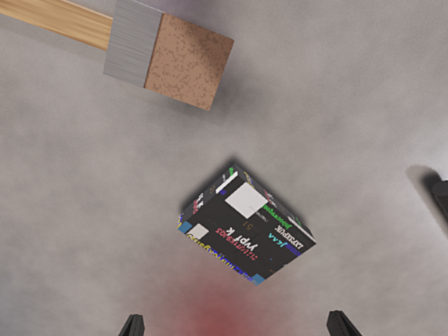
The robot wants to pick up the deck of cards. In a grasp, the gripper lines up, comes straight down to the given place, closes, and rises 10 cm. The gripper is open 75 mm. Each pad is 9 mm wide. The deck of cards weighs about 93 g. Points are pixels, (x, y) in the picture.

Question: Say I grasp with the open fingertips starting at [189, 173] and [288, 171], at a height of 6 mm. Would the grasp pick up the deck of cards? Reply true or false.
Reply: false
